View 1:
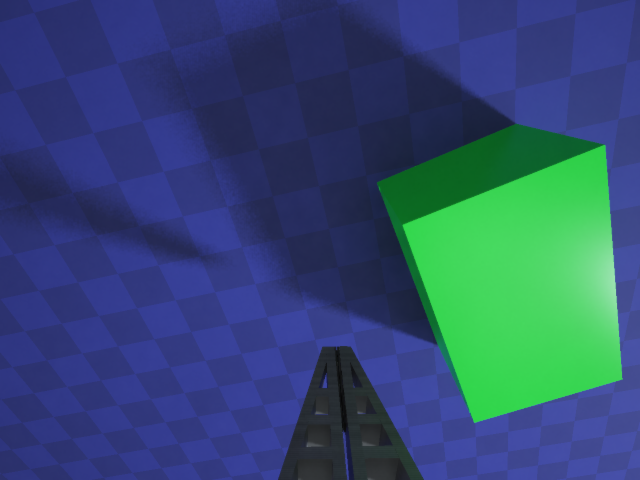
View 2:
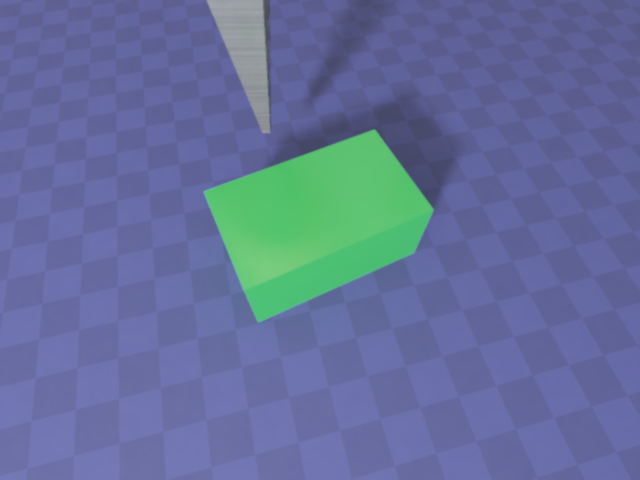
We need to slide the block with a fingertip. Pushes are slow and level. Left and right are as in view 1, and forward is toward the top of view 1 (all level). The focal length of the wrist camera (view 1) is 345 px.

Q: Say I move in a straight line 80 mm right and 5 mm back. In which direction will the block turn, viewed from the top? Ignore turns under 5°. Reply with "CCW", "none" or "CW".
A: CCW

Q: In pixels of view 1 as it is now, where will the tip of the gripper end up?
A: [533, 357]

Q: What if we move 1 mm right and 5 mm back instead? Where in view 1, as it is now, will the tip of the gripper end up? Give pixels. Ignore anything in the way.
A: [339, 359]

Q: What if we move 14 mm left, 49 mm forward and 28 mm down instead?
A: [299, 209]

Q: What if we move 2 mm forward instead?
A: [336, 347]

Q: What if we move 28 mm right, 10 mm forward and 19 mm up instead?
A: [423, 368]

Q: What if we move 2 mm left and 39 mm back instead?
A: [329, 417]
